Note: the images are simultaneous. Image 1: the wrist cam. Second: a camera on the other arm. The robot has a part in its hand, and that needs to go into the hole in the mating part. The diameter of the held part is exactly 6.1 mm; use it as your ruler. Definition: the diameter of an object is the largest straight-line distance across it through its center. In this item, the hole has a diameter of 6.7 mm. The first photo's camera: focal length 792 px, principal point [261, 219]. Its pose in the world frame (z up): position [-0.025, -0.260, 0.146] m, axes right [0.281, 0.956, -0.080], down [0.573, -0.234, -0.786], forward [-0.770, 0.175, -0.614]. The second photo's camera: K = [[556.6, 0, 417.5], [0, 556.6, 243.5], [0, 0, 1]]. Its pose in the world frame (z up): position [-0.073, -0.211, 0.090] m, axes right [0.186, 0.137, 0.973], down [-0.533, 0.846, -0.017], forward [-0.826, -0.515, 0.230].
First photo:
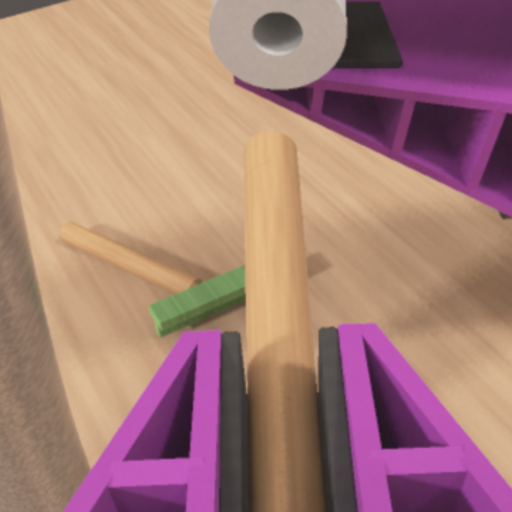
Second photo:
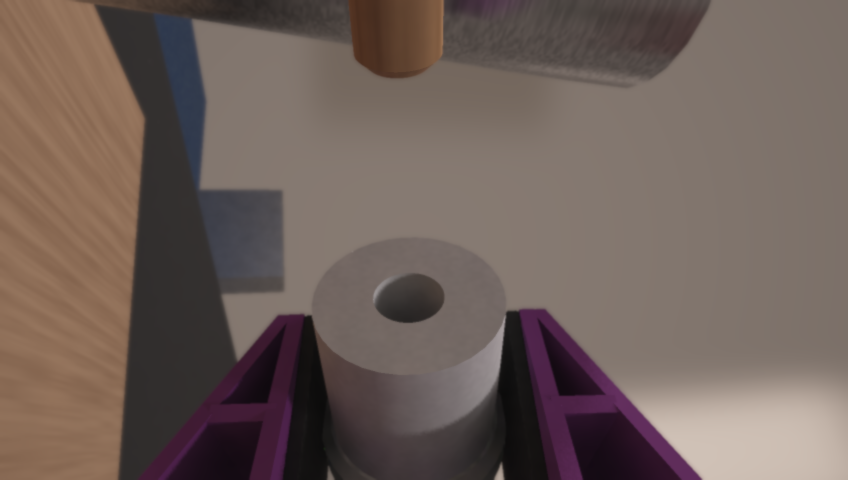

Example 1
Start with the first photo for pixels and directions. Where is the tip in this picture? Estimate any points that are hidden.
[269, 146]

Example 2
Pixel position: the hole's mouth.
[277, 34]

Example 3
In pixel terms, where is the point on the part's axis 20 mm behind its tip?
[276, 285]

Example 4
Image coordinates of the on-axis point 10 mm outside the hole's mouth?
[274, 80]

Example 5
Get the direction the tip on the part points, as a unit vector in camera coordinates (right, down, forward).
[-0.03, -0.73, 0.68]

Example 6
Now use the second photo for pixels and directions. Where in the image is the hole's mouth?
[408, 296]

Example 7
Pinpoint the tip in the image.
[398, 64]

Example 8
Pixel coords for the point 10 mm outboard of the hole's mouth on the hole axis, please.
[405, 209]

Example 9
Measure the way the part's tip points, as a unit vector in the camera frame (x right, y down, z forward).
[0.01, 0.73, 0.69]

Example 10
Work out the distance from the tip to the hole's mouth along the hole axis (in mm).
22.3

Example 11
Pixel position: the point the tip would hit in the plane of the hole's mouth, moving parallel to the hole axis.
[408, 297]

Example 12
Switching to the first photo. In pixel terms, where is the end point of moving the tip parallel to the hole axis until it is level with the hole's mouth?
[277, 34]

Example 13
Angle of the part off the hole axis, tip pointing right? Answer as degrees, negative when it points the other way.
-5

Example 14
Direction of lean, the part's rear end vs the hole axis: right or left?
Right

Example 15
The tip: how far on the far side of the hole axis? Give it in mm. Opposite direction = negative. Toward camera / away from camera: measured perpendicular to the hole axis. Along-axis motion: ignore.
0.0

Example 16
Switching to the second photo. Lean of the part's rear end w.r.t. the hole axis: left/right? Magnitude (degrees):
0°

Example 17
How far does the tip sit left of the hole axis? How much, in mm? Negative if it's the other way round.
0.0

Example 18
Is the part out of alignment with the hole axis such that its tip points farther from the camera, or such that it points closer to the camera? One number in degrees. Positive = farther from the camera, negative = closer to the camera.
5
